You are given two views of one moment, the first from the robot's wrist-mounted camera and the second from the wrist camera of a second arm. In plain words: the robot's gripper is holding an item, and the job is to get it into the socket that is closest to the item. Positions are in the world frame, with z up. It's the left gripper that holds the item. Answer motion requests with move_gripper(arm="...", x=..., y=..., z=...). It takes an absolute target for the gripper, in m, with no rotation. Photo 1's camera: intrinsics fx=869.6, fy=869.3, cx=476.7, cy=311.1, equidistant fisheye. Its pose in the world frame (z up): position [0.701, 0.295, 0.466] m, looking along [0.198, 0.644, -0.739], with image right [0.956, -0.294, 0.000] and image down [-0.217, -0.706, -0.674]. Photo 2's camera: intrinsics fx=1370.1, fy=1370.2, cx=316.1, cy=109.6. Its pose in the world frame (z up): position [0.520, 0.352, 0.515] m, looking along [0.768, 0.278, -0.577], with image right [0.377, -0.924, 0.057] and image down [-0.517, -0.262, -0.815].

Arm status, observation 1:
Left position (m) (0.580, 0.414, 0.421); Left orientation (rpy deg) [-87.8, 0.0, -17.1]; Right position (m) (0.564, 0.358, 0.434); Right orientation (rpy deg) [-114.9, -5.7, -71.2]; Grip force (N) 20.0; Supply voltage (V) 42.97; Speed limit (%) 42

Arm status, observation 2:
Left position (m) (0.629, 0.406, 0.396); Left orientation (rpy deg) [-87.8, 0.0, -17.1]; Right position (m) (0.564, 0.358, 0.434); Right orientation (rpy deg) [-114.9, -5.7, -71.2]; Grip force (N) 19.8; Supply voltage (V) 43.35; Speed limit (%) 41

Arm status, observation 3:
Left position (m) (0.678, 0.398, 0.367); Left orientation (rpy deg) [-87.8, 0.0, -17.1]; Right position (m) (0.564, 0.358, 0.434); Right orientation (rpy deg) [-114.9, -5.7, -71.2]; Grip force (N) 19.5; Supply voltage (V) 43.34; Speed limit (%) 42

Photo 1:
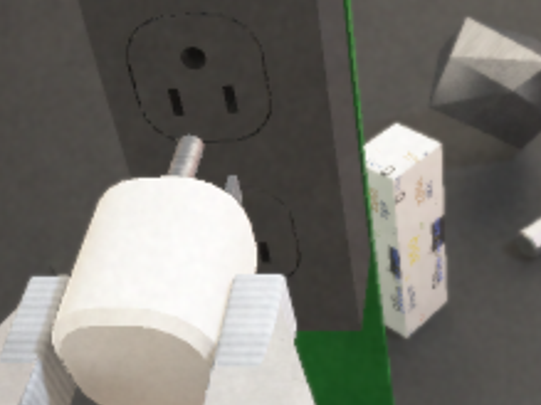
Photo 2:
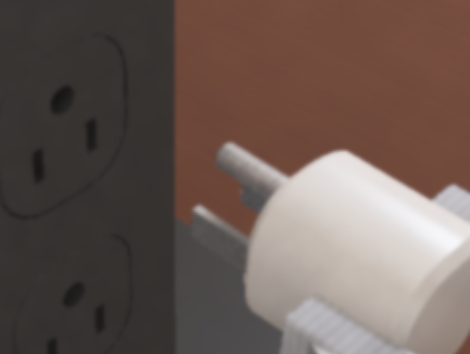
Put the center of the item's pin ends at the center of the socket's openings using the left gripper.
move_gripper(arm="left", x=0.679, y=0.430, z=0.367)
